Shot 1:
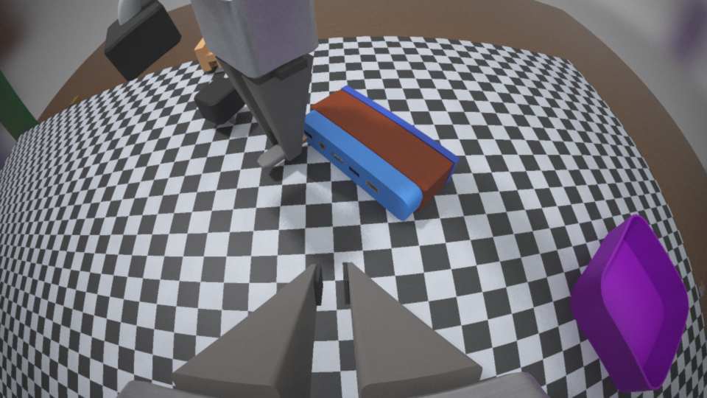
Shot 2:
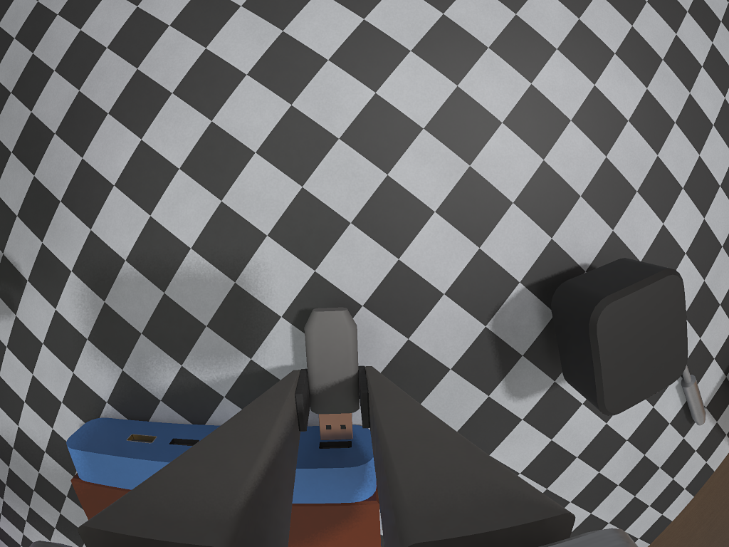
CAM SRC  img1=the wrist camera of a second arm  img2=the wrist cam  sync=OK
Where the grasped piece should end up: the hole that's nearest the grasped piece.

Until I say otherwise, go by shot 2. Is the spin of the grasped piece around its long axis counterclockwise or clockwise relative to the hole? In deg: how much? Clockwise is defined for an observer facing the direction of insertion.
counterclockwise, 2 degrees
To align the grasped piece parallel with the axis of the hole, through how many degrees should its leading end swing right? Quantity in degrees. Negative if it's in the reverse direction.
1
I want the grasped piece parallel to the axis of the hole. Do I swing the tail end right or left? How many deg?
left, 1 degree
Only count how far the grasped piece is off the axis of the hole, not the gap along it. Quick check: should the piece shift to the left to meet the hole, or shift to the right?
It should shift to the left.
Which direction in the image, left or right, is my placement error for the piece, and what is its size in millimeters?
Right, 0.8 mm
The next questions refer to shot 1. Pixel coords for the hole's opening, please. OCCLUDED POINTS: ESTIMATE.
(308, 134)
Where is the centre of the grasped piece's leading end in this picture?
(304, 136)
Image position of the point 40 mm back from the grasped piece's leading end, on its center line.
(268, 159)
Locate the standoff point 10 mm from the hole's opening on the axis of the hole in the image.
(299, 140)
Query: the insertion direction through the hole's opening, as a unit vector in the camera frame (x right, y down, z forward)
[0.72, -0.60, 0.35]
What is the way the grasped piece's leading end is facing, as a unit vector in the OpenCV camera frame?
[0.74, -0.58, 0.34]
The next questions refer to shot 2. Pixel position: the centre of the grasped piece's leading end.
(336, 436)
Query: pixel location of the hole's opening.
(335, 444)
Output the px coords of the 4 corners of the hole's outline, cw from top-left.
(319, 441), (351, 440), (351, 447), (318, 448)
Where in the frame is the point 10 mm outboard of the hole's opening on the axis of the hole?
(333, 422)
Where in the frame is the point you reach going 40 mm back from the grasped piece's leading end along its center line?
(331, 336)
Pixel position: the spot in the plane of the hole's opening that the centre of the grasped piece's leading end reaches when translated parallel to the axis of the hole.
(337, 445)
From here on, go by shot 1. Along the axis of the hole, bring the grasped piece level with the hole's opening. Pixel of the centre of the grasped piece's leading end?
(307, 133)
